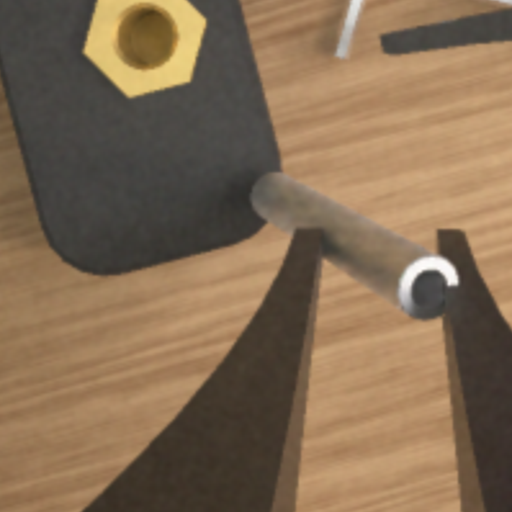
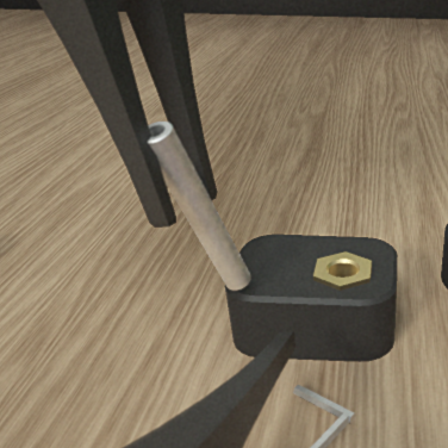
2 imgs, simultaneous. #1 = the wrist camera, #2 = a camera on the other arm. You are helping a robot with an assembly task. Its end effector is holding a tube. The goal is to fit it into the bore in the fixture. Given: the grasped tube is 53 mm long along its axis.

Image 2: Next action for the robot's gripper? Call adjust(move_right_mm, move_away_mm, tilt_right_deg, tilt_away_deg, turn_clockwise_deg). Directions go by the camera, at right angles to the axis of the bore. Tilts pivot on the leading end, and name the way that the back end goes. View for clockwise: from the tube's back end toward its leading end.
adjust(31.4, 7.2, 13, 15, 0)
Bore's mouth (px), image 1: (144,36)
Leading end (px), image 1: (274,195)
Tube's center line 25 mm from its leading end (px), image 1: (334,232)
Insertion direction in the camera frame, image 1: [0.00, -0.03, 1.00]
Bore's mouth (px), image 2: (343,268)
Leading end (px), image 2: (238,279)
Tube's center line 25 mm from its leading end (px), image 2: (204,219)
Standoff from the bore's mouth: 3.2 mm
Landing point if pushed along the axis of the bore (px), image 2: (239,288)
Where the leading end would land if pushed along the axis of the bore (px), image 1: (274,193)
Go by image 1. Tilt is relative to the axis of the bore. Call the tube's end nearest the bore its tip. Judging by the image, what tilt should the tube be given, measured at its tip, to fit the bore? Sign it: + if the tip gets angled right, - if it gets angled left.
19°
